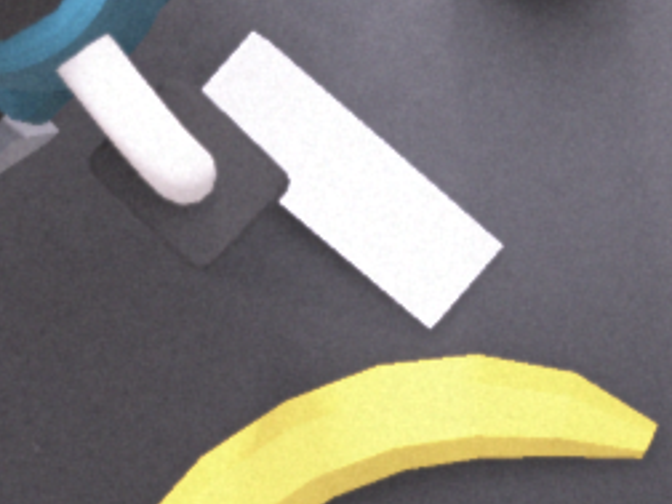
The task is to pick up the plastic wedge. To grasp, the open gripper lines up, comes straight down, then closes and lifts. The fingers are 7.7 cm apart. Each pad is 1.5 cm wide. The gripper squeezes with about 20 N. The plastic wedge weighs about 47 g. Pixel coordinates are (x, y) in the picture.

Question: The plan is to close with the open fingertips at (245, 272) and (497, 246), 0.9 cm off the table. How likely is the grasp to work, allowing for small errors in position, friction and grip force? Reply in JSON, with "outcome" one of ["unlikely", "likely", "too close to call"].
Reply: {"outcome": "unlikely"}
